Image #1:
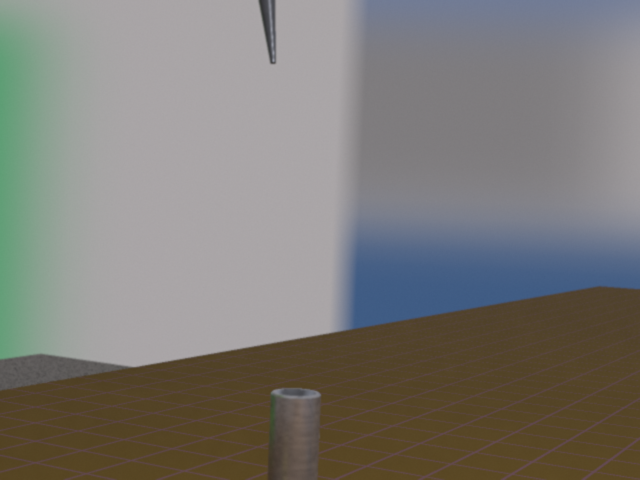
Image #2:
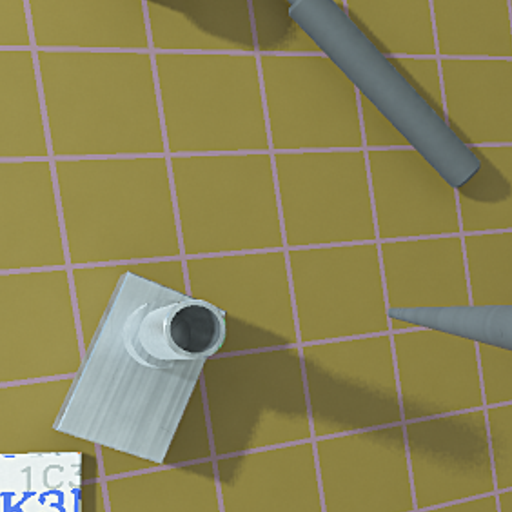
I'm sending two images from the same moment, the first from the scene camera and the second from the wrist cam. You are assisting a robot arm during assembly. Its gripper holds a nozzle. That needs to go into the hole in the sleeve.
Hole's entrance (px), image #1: x=295, y=392
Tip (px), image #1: x=273, y=63
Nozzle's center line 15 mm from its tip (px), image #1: x=268, y=10
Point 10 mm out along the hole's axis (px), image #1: x=297, y=354
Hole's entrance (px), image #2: x=195, y=329
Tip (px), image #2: x=391, y=312
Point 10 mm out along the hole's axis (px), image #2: x=204, y=327
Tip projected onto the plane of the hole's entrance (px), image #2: x=254, y=330
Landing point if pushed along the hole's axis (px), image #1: x=260, y=385

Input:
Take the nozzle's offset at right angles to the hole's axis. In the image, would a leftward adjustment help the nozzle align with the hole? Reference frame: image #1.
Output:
No

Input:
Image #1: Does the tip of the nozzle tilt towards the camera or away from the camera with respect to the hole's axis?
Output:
Towards

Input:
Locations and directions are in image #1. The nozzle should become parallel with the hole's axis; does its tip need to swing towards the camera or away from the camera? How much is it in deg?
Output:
Away, 15 degrees

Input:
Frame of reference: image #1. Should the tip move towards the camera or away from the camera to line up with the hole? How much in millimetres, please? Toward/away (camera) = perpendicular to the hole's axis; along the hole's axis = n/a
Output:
Towards, 8.1 mm

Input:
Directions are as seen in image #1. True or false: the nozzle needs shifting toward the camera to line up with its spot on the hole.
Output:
True

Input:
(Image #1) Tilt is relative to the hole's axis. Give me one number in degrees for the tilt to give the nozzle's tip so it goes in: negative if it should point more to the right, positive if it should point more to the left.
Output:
+8°

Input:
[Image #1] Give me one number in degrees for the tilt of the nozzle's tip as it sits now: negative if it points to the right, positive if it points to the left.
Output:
-8°

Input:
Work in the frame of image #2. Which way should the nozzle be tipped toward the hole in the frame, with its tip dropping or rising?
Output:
dropping
